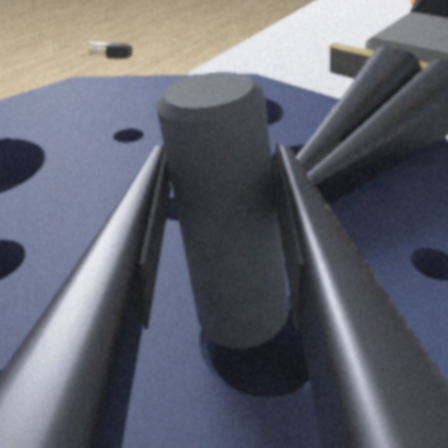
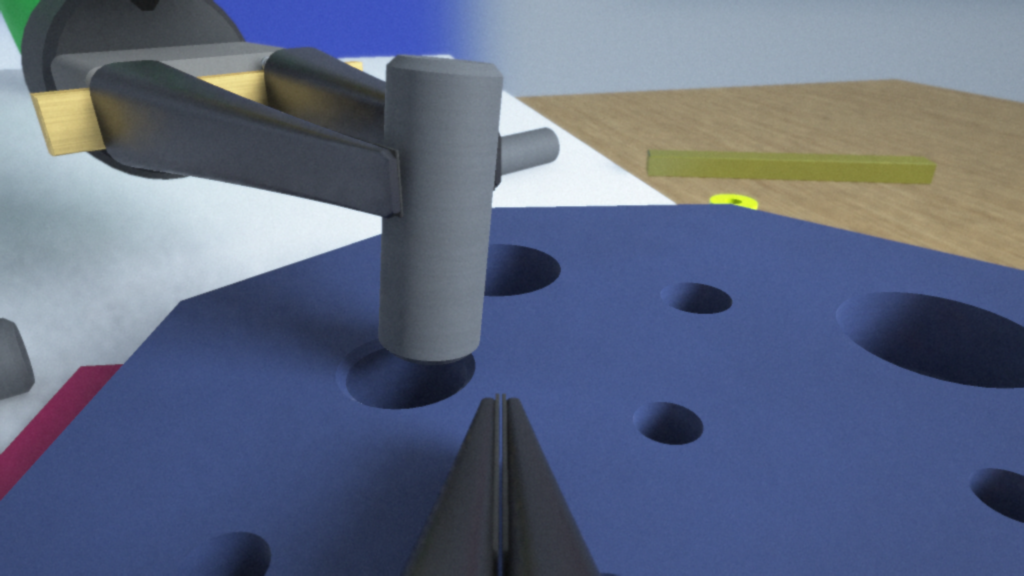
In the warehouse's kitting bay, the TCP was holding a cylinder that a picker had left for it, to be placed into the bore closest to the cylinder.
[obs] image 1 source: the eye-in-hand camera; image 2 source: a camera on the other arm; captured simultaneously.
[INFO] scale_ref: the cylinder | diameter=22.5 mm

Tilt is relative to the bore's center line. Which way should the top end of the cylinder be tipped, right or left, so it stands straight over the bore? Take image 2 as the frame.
It should be tipped left.
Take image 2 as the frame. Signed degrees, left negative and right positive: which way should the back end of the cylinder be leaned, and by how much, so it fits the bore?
-6°
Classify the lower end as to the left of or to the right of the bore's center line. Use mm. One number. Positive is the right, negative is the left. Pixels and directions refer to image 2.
5.4
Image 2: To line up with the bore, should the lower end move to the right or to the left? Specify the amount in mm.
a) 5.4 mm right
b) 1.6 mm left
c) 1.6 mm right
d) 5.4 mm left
d
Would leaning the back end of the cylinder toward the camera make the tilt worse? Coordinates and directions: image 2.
No
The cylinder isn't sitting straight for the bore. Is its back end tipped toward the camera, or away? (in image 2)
Away
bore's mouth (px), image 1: [263, 338]
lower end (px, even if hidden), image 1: [243, 314]
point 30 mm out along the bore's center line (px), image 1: [267, 237]
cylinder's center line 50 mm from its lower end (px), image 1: [215, 134]
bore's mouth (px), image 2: [406, 367]
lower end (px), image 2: [429, 345]
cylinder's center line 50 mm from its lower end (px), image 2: [442, 117]
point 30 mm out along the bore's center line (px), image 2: [396, 244]
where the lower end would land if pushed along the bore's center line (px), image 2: [430, 363]
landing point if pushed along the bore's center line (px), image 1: [243, 329]
